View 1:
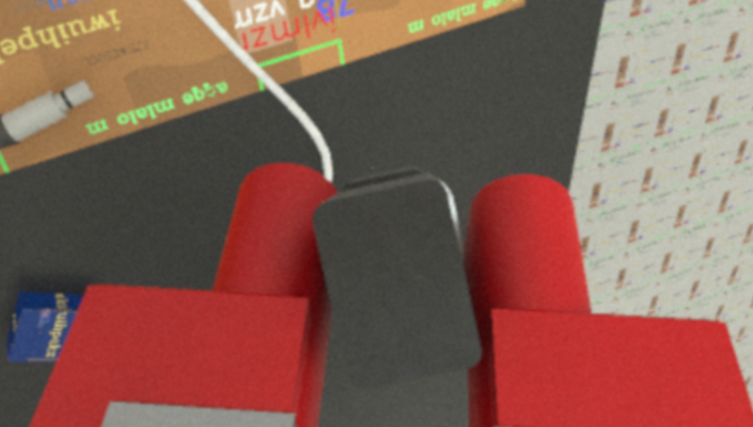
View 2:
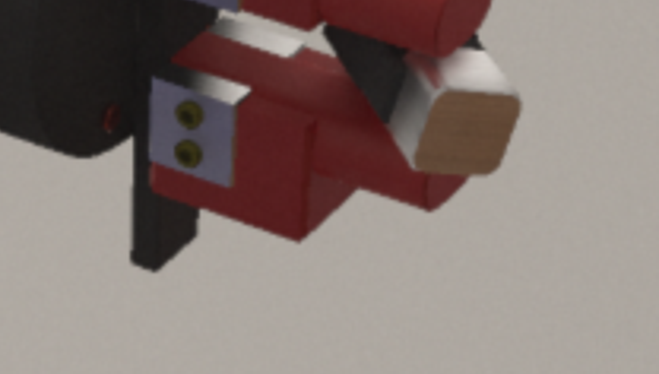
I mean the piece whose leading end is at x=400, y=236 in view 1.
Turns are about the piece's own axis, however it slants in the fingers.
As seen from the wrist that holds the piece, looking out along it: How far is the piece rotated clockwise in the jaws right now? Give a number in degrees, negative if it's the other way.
-15
